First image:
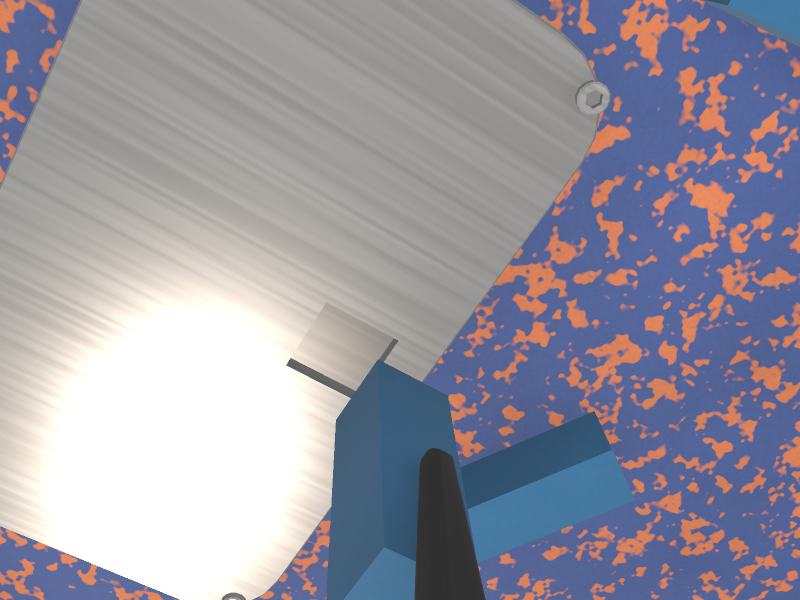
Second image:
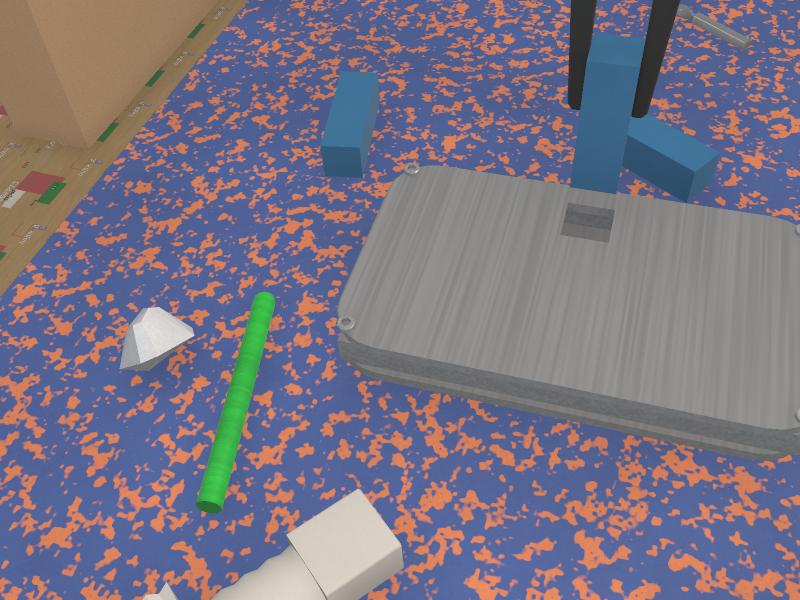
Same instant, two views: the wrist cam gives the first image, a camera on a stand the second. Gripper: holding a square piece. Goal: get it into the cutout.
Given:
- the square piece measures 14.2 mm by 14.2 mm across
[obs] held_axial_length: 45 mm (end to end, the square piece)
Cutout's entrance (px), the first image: [341, 353]
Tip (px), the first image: [391, 407]
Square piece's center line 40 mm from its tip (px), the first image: [401, 575]
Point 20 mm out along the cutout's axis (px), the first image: [337, 413]
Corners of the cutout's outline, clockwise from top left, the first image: [326, 301], [398, 340], [356, 401], [285, 365]
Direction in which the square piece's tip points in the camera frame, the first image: [-0.04, -0.43, 0.90]
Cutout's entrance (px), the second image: [587, 222]
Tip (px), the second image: [596, 176]
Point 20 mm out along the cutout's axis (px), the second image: [595, 174]
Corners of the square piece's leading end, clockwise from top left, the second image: [576, 158], [621, 165], [616, 194], [569, 187]
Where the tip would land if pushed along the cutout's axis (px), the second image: [592, 200]
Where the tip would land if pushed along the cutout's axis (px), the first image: [390, 377]

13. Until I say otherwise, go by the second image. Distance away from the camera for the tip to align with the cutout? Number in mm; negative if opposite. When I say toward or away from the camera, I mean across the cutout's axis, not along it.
-10.3

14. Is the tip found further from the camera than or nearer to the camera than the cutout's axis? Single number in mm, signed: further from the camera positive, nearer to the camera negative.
10.3

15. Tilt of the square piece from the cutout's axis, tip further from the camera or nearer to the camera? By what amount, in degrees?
Nearer, 1 deg

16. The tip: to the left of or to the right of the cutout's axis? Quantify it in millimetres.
Right, 0.2 mm

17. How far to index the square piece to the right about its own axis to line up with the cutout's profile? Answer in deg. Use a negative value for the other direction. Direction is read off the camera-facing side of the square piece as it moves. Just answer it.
0
